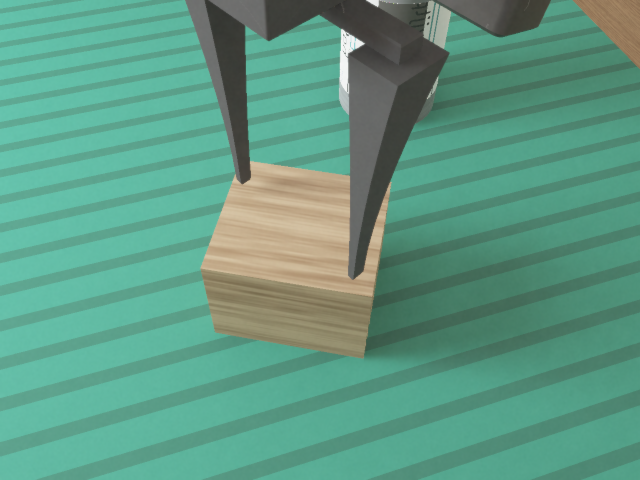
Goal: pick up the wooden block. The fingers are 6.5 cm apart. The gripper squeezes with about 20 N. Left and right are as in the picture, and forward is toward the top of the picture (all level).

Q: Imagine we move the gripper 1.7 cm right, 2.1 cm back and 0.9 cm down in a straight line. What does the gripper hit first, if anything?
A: The wooden block
